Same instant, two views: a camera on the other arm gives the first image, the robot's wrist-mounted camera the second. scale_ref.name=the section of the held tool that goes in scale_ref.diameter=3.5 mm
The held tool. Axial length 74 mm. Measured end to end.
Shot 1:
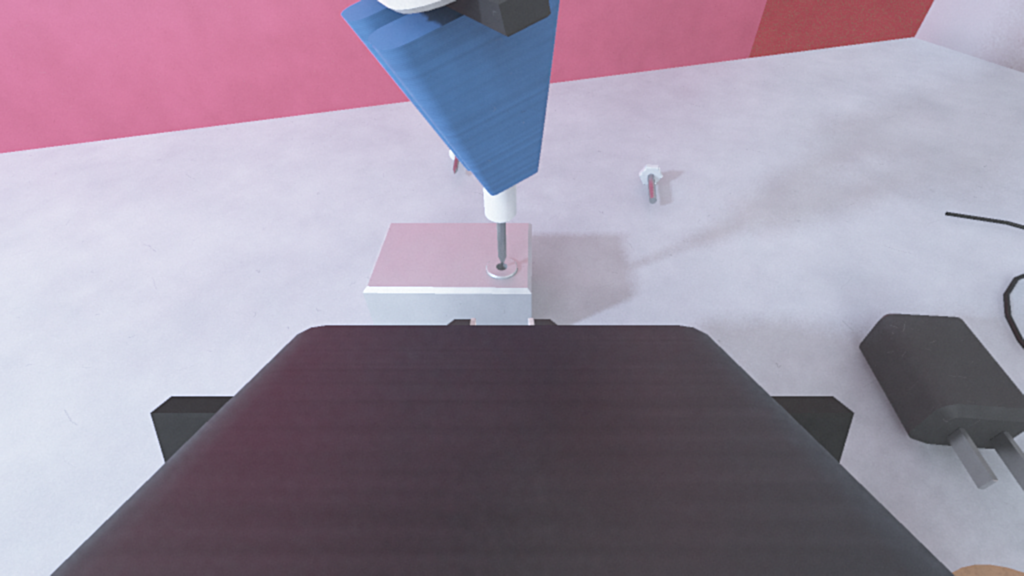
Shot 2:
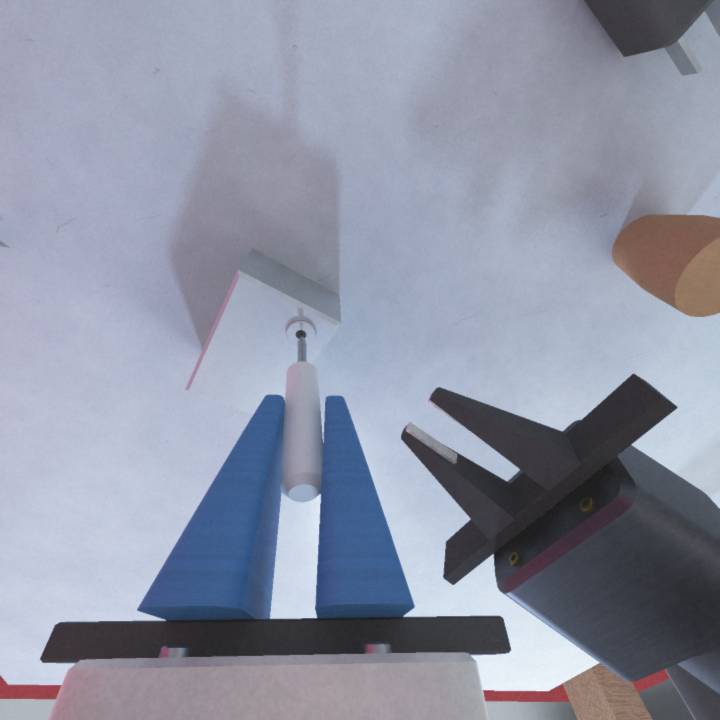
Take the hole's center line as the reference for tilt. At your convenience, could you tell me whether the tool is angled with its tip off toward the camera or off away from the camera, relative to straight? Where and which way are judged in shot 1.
Away
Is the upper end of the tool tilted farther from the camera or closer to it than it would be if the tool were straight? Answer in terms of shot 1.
closer
